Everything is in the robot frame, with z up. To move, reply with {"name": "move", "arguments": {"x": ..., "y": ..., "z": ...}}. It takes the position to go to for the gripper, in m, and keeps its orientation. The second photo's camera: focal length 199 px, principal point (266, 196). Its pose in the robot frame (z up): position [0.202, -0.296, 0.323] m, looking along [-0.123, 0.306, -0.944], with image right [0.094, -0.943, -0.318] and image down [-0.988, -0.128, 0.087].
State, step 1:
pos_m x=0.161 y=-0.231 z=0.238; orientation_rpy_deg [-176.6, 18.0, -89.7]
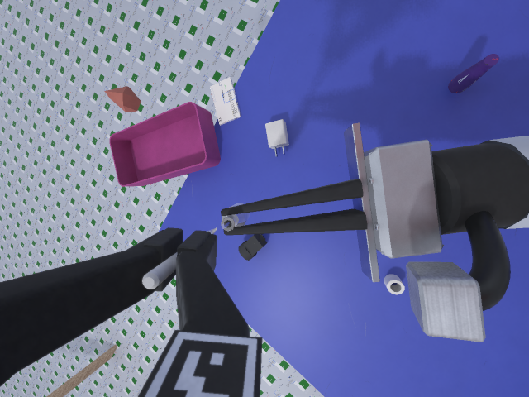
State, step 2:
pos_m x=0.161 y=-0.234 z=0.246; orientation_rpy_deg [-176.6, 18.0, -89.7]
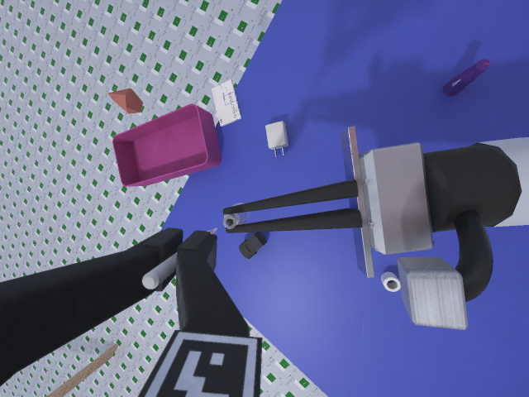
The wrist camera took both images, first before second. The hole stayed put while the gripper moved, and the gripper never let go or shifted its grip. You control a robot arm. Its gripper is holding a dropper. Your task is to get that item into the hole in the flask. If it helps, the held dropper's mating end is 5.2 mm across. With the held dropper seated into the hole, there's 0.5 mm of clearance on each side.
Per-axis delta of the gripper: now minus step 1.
x=0.000 y=-0.003 z=0.008
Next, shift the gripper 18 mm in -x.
{"name": "move", "arguments": {"x": 0.143, "y": -0.234, "z": 0.246}}
